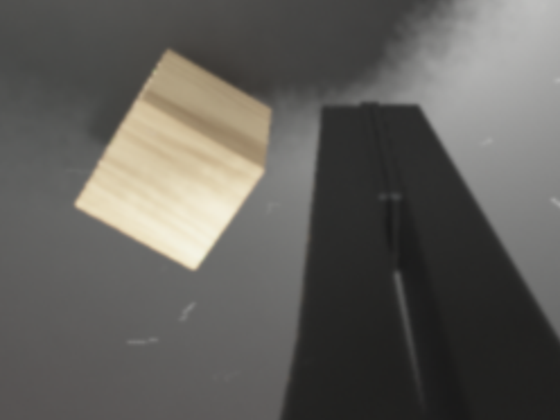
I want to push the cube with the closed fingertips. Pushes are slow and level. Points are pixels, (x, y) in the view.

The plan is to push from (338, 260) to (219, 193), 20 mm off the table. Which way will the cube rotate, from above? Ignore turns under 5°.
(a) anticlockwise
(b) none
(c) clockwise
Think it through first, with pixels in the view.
In the view, it goes mostly left.
The center of mass is at (180, 153). Projected to the push's height, it's at (175, 167).
The push's line passes through the center of mass.
Pushing left, through the center of mass, slides it with almost no turn.
Answer: b
